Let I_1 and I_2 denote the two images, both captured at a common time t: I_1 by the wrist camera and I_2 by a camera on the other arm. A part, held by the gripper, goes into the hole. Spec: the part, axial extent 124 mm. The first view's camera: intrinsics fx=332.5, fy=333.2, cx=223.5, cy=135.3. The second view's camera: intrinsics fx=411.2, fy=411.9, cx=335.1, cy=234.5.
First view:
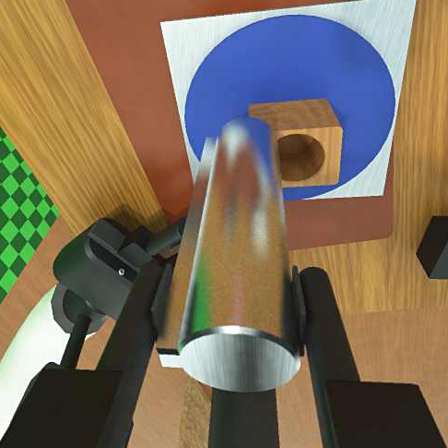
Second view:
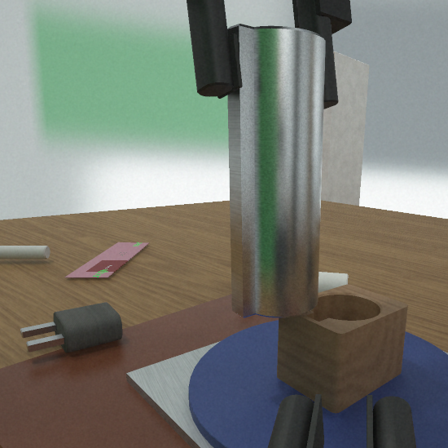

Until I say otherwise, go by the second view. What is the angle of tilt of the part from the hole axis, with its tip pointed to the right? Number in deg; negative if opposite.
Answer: 1

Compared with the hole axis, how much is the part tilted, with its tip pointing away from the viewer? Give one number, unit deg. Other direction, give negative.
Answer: 1

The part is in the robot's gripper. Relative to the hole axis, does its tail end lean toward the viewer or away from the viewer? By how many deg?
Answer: toward, 1°

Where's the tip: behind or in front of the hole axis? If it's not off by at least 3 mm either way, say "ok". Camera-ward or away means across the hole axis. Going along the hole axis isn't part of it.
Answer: in front

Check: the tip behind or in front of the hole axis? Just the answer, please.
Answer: in front

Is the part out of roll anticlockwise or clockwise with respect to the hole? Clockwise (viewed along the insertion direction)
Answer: clockwise

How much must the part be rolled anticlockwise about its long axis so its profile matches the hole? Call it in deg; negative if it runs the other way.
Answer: 3

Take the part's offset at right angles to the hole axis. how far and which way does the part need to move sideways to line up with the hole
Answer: 33 mm right

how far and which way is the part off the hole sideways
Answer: 33 mm left
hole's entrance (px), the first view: [295, 159]
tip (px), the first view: [246, 142]
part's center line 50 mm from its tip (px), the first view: [244, 198]
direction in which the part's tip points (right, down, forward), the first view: [0.08, -0.52, 0.85]
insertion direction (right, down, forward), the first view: [0.05, -0.52, 0.85]
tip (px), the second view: [280, 303]
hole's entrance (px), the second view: [345, 305]
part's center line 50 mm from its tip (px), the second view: [281, 204]
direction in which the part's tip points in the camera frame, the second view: [-0.04, 0.97, 0.23]
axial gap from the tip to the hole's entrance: 3 mm
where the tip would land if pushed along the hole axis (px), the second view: [280, 309]
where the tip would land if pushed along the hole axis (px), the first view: [246, 140]
